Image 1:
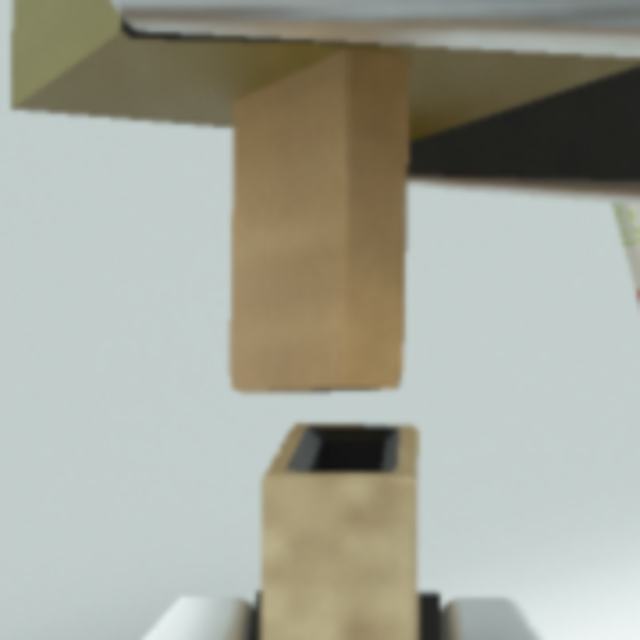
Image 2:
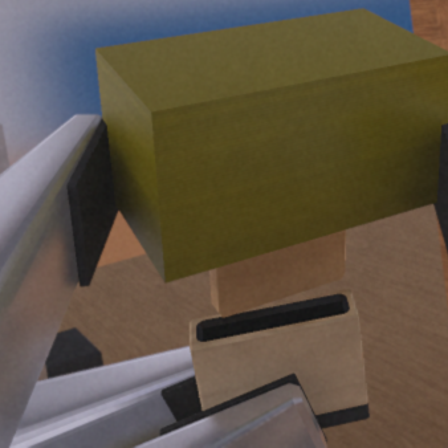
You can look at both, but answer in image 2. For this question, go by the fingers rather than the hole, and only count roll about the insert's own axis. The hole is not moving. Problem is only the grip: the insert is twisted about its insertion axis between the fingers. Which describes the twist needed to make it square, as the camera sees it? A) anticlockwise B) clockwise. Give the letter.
B

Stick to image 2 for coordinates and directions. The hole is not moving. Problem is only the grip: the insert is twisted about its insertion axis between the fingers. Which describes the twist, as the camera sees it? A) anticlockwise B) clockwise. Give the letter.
A

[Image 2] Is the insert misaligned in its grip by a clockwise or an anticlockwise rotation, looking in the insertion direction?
Anticlockwise

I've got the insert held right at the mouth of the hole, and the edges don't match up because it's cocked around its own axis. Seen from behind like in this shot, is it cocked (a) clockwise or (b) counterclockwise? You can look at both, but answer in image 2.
b

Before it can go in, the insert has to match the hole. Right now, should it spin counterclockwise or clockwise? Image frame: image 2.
clockwise

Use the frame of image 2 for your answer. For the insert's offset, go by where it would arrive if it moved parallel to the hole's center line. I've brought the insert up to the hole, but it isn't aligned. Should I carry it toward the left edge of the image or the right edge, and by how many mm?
The left edge, 2 mm

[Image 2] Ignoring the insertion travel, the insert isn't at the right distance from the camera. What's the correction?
Bring it closer to the camera.

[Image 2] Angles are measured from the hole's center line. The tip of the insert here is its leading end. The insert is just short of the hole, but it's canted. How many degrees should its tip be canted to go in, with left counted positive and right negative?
-6°
